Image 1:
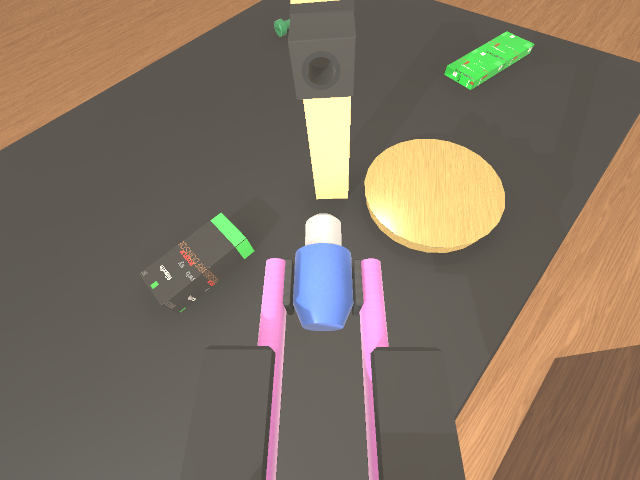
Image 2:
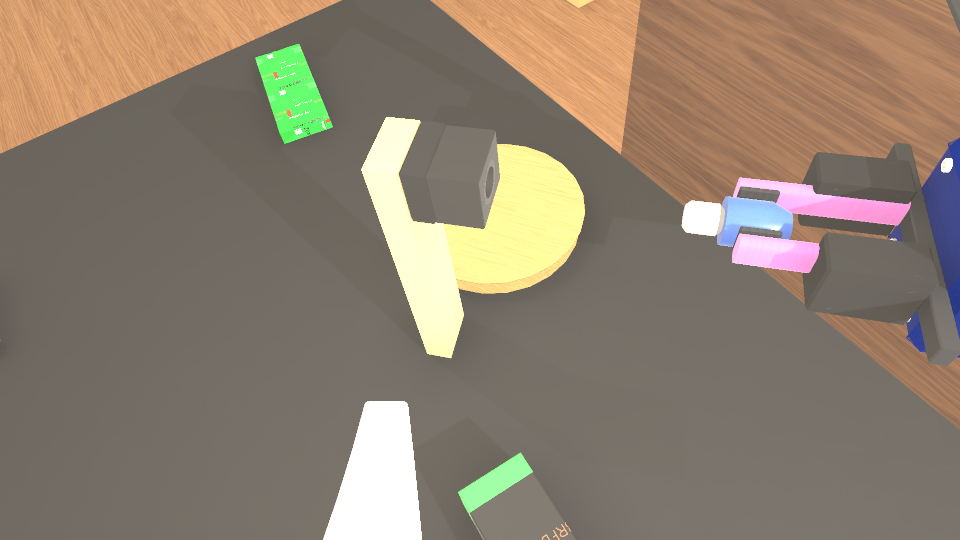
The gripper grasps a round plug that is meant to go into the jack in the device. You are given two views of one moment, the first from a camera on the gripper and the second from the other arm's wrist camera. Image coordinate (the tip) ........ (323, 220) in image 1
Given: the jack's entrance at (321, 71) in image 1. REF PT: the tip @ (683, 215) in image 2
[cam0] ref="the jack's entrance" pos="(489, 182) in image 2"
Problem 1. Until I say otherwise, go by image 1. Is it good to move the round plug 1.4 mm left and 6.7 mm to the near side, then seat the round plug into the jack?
Yes. It's already straight, so go ahead.
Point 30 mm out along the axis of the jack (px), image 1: (320, 116)
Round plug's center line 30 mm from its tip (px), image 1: (323, 303)
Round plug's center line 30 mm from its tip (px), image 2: (767, 226)
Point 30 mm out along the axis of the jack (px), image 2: (564, 191)
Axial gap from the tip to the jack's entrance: 75.9 mm
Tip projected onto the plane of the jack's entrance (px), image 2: (491, 192)
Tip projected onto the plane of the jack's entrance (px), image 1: (323, 85)
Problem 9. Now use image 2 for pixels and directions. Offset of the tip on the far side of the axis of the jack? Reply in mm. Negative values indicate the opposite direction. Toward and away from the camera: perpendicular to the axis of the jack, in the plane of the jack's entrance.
5.8
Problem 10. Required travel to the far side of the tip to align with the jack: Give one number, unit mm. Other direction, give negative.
-5.8
